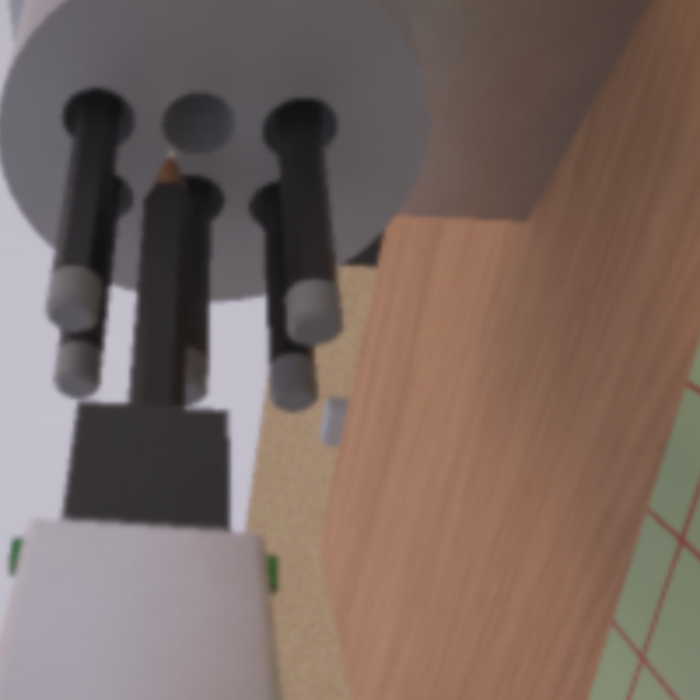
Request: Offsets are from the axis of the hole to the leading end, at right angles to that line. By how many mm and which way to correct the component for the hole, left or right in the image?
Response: 6 mm right
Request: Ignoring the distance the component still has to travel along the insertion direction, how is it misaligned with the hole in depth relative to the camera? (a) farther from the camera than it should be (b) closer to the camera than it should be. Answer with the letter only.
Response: a
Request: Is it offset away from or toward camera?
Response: Away
